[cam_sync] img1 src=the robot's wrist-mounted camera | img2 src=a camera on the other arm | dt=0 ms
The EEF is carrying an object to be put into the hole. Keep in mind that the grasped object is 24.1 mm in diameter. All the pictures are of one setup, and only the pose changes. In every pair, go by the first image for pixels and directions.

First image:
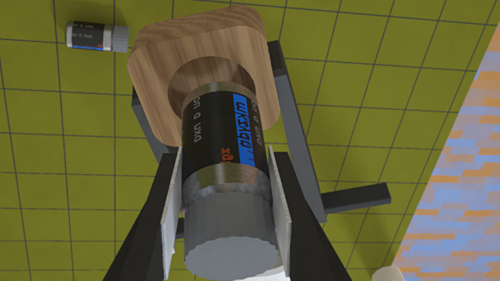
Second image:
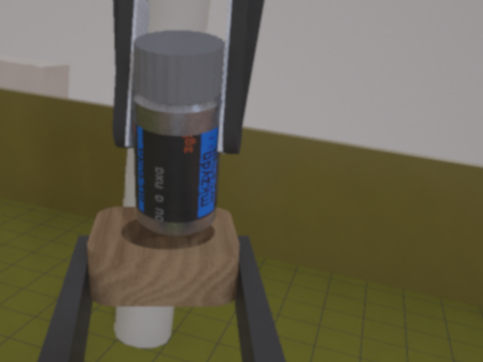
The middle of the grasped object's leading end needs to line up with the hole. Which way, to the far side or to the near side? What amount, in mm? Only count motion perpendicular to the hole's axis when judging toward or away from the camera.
near side, 1 mm
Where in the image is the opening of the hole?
[212, 95]
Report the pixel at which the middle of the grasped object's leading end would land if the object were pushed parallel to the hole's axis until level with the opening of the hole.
[219, 97]
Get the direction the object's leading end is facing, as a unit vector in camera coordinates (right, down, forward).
[-0.07, -0.72, 0.69]

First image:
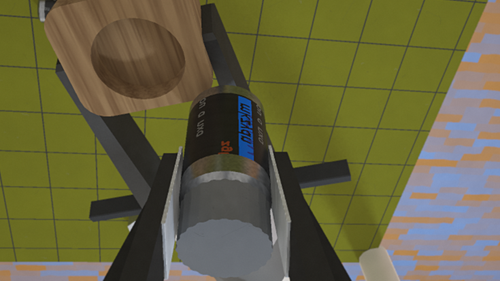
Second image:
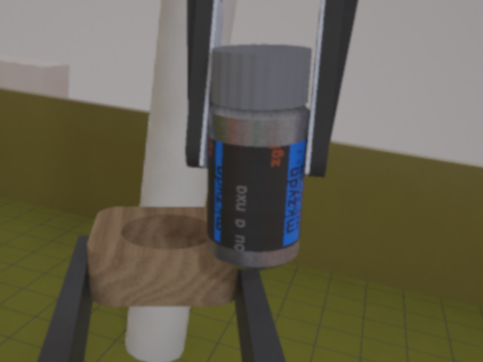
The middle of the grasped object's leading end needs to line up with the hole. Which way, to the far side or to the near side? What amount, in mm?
near side, 13 mm
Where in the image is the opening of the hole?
[138, 61]
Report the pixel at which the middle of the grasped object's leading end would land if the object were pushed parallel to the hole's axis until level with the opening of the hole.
[226, 106]
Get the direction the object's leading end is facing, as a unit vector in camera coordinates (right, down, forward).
[0.00, -0.61, 0.79]

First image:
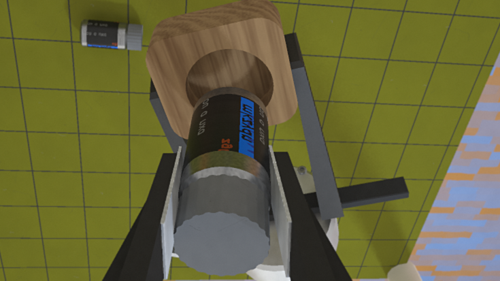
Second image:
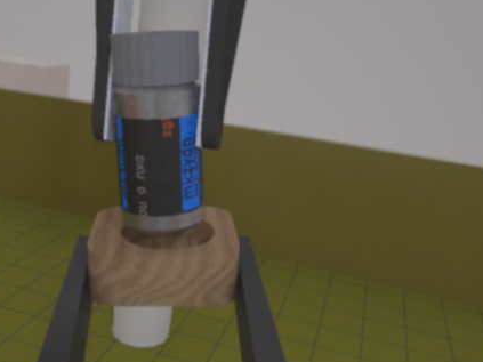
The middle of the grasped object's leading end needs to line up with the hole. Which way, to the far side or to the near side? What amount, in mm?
near side, 7 mm
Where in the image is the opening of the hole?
[229, 88]
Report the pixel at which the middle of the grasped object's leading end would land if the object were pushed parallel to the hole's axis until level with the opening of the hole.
[230, 105]
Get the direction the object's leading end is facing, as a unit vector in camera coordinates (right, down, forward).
[0.04, -0.57, 0.82]

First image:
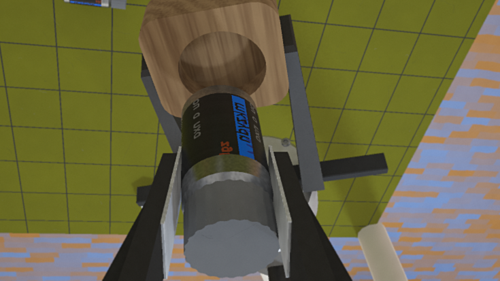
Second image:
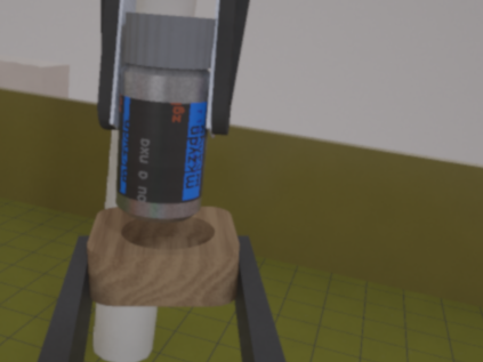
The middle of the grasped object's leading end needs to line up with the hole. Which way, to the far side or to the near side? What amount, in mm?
near side, 10 mm
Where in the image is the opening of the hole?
[222, 69]
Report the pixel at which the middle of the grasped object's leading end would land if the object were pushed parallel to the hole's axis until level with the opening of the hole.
[219, 92]
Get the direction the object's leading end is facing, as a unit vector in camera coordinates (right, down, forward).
[-0.08, -0.62, 0.78]

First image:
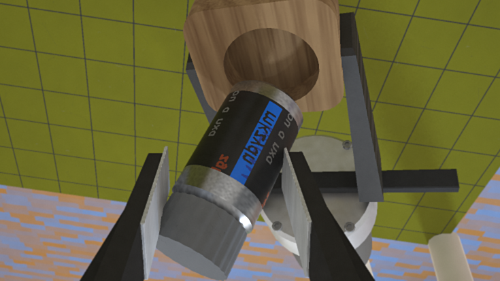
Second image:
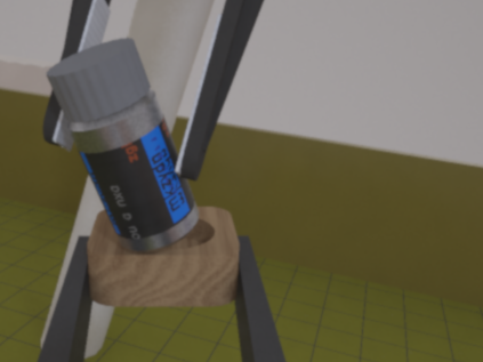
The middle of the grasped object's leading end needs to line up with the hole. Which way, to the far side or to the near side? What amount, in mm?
near side, 10 mm
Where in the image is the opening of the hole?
[270, 68]
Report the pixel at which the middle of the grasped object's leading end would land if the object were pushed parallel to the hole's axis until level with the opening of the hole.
[269, 94]
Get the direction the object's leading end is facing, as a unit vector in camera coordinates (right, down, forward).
[0.44, -0.75, 0.49]
